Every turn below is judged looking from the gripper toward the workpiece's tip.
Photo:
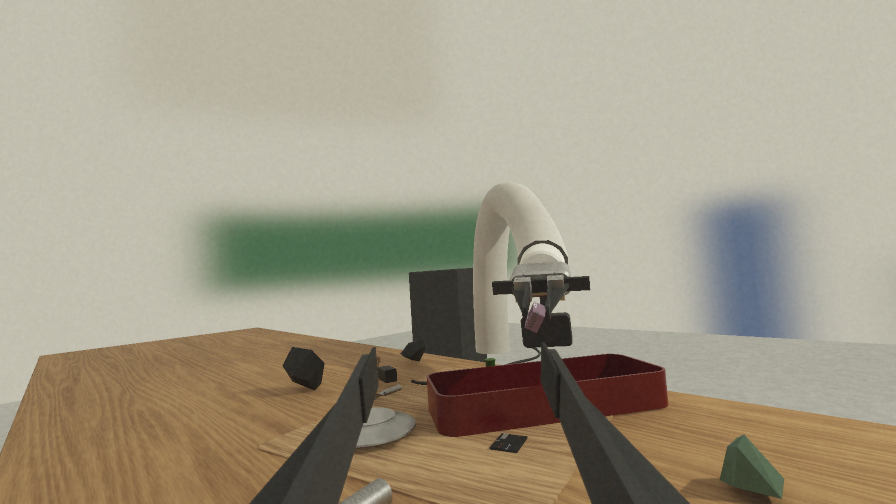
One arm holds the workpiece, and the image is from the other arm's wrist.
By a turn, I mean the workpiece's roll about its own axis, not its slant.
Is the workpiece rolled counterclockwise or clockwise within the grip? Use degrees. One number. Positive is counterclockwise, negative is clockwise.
+29
